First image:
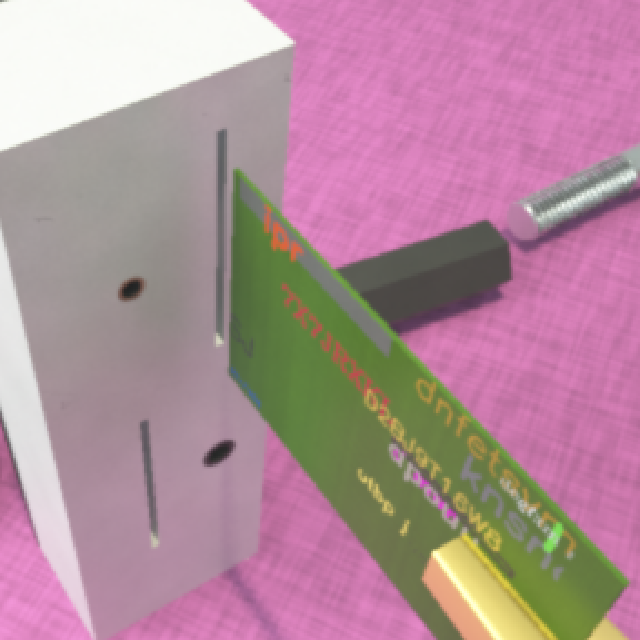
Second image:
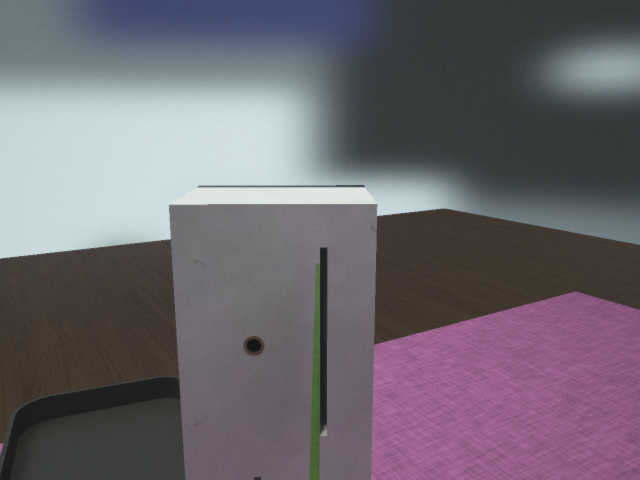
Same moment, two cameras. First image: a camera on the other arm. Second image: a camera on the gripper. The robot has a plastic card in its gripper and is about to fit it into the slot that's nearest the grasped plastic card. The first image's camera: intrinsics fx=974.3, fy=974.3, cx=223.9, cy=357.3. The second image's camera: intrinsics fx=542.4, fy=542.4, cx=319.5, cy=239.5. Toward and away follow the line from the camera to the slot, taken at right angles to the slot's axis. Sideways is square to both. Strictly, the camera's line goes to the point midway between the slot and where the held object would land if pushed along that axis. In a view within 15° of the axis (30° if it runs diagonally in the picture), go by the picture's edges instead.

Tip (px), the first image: (231, 281)
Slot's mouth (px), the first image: (220, 249)
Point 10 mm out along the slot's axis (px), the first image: (250, 282)
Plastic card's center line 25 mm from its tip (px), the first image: (309, 373)
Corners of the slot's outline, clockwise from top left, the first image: (216, 133), (226, 129), (224, 341), (215, 345)
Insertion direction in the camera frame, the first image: [-0.54, -0.66, 0.53]
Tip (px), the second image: (317, 362)
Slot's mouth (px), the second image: (323, 345)
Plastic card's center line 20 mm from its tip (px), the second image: (317, 401)
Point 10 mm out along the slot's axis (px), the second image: (324, 361)
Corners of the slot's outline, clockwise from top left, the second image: (319, 248), (327, 248), (326, 434), (319, 434)
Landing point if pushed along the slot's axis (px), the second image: (317, 351)
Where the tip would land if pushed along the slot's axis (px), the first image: (213, 260)
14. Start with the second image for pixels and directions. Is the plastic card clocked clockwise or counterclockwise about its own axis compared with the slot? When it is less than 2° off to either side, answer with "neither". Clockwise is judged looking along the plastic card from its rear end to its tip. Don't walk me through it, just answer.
neither
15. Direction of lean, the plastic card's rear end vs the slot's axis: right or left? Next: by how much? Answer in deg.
1° left
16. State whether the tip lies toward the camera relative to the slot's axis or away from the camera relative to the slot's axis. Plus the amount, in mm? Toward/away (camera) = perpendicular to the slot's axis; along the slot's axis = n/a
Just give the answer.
2 mm away
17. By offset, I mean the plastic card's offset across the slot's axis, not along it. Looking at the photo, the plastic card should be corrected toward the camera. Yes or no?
Yes
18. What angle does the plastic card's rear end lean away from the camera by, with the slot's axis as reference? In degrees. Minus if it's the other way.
0
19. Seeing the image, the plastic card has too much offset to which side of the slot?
The left
